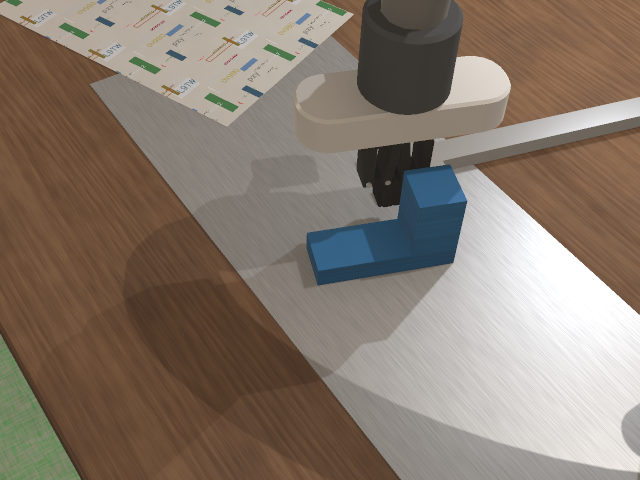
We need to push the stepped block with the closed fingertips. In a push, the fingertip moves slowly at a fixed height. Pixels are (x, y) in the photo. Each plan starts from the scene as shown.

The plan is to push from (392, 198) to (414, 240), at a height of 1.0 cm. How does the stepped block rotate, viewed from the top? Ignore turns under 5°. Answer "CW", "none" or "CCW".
CW

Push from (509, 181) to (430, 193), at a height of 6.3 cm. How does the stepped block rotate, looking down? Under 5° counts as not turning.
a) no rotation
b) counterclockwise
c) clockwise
a

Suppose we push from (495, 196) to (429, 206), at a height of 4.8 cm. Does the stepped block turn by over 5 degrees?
No

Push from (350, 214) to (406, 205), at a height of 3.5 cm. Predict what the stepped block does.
It slides, and turns clockwise by about 15° (seen from above).

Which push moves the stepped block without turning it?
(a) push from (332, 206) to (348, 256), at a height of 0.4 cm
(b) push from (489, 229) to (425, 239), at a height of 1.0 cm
(b)
